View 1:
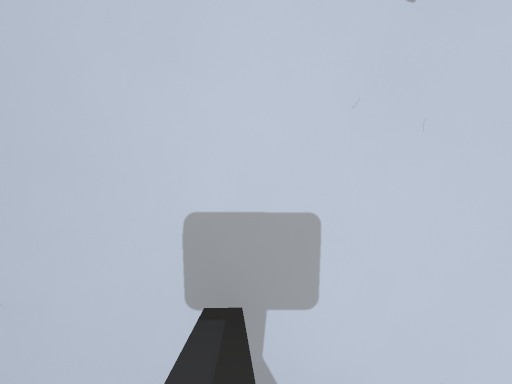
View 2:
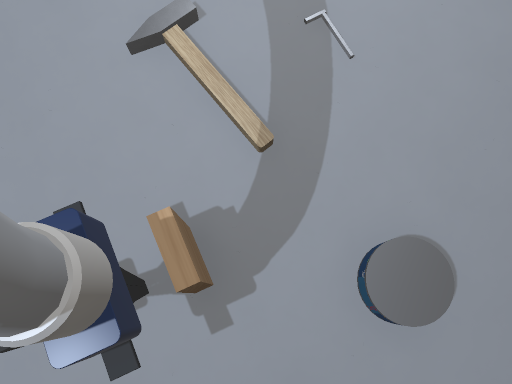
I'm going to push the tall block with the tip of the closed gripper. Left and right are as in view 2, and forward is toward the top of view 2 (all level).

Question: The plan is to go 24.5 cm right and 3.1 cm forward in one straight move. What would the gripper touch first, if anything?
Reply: The tall block
